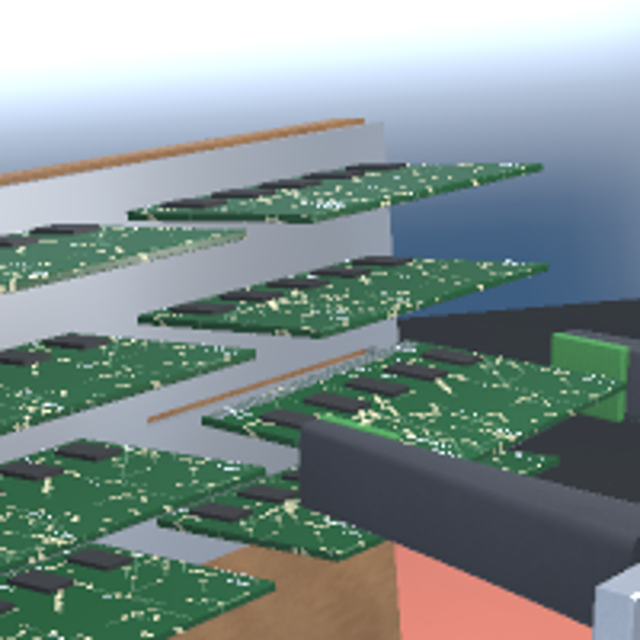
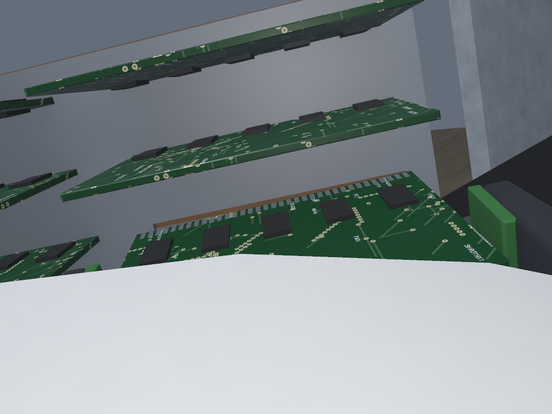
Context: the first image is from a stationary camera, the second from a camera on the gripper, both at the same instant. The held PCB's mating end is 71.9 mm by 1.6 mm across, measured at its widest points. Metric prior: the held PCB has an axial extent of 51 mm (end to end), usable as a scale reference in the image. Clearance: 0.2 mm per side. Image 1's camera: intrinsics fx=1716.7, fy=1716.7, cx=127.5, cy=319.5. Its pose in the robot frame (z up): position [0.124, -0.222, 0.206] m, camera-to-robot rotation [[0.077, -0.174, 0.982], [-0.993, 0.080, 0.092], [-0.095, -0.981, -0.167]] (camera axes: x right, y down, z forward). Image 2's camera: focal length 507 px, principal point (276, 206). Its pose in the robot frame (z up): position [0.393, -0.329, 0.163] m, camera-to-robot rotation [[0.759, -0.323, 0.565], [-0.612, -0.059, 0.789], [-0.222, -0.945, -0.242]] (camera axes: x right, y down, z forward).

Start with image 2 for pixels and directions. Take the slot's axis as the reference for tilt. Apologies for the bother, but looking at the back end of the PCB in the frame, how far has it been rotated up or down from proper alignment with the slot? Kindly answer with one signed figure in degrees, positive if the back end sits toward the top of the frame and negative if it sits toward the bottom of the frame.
-6°
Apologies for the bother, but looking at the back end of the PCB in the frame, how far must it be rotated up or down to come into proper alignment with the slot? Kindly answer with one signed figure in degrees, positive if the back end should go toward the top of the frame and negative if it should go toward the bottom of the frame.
+6°
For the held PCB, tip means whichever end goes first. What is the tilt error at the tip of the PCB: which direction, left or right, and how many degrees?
Left, 6°
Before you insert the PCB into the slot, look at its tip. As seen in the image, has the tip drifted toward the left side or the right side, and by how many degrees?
The left side, 6 degrees
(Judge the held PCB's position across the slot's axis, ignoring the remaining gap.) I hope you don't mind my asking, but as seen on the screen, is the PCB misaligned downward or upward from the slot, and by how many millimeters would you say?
Upward, 2 mm
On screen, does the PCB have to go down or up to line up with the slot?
Down
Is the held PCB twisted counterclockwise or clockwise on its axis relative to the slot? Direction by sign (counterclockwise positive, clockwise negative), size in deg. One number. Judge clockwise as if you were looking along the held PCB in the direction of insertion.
0
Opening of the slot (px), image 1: (269, 383)
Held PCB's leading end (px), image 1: (311, 379)
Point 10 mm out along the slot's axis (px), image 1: (306, 387)
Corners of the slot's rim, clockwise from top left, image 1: (150, 416), (373, 346), (373, 355), (151, 426)
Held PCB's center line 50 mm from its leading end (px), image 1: (535, 427)
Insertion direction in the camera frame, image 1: [-0.70, -0.05, 0.72]
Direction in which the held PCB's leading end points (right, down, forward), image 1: [-0.75, -0.15, 0.64]
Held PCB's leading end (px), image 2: (273, 205)
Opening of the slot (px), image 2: (276, 201)
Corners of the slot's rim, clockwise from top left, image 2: (156, 223), (401, 171), (402, 178), (158, 229)
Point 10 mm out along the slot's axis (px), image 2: (275, 210)
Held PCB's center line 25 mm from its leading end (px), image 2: (280, 246)
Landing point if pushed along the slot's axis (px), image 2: (275, 194)
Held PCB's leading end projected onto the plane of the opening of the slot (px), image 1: (268, 374)
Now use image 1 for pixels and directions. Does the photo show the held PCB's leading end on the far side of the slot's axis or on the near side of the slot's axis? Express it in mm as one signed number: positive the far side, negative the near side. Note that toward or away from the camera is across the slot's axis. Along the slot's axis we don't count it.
-1
